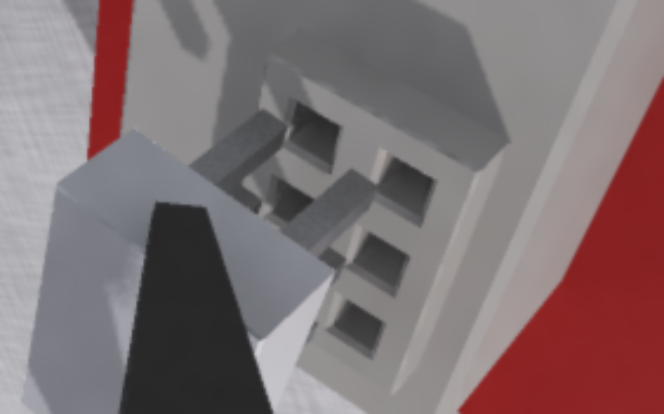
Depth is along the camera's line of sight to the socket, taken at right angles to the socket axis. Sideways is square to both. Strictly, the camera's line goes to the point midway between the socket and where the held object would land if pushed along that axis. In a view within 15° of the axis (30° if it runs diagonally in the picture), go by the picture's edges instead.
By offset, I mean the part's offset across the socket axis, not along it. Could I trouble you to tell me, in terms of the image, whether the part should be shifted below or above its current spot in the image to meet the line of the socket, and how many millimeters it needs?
Below, 4 mm

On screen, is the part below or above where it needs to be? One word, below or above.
above

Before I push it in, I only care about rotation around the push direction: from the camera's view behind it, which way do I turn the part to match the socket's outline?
Counterclockwise

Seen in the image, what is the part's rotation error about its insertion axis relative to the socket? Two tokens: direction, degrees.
clockwise 4

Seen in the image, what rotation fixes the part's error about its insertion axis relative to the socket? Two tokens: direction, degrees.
anticlockwise 4
